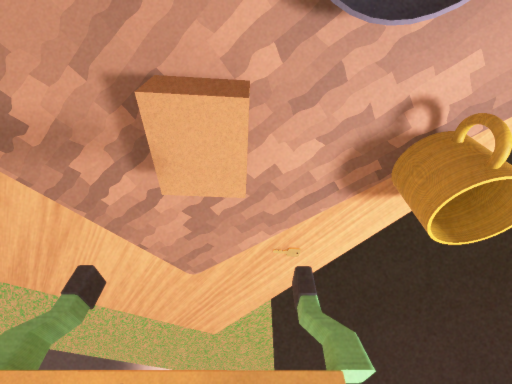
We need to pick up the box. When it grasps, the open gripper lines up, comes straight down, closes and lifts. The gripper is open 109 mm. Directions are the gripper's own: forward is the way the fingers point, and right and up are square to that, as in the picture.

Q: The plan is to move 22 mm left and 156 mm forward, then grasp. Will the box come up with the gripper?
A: Yes.

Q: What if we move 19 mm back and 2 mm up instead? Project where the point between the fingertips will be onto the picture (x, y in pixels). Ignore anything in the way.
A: (190, 305)

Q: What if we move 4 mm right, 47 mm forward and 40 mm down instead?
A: (220, 249)

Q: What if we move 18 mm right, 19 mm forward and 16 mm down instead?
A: (233, 261)

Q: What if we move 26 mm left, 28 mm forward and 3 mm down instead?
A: (166, 238)

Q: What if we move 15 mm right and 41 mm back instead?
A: (214, 361)

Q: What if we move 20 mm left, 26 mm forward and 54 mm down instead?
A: (187, 280)

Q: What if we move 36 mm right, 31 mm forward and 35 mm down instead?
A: (258, 262)

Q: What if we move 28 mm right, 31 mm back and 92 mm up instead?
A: (236, 179)
